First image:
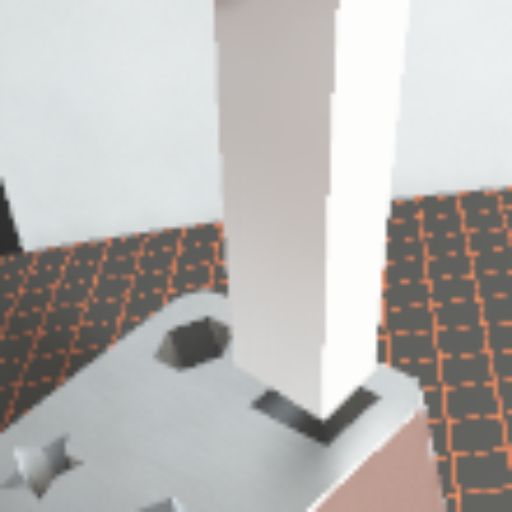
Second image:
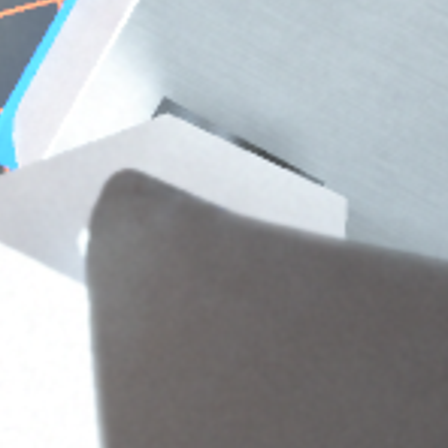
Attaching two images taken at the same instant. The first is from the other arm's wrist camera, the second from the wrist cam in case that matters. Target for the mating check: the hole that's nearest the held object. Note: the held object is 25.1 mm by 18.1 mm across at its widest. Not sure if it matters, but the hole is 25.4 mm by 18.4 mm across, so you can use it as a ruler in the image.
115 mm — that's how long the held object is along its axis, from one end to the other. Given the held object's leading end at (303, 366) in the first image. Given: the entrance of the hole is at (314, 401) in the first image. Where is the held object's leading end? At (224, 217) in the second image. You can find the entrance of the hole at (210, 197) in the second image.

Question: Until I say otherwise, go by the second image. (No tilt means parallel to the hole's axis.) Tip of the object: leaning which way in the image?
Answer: Right
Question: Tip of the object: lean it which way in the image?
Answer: Left
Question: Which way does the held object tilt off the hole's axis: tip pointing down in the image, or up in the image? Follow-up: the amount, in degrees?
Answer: down, 8 degrees
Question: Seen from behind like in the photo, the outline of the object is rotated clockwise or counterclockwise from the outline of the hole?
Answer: counterclockwise
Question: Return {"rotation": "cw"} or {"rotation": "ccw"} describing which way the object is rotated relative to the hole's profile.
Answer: {"rotation": "ccw"}
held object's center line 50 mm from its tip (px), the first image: (305, 194)
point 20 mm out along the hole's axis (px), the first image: (294, 331)
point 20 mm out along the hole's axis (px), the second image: (237, 237)
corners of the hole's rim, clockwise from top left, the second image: (163, 96), (325, 182), (254, 295), (95, 212)
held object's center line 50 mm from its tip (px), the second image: (181, 275)
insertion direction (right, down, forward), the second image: [0.00, -0.26, 0.97]
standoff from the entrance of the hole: 10.3 mm
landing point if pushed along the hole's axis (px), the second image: (210, 198)
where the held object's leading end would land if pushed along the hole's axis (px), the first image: (314, 401)
